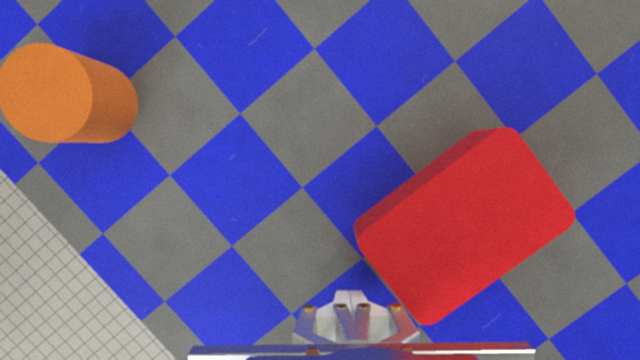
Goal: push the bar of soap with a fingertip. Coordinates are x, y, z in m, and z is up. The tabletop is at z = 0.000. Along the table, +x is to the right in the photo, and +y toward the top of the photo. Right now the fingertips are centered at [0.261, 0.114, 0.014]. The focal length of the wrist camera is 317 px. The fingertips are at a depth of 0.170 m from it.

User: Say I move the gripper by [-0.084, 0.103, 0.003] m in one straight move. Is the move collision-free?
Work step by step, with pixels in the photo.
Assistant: Path of the gripper's tip: [349, 305] to [183, 111]
Height above the table: 0.014 m to 0.016 m
Nothing is in the way.
Answer: Yes.

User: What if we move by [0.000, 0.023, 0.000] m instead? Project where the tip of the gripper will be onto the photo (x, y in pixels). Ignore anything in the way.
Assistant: [349, 263]
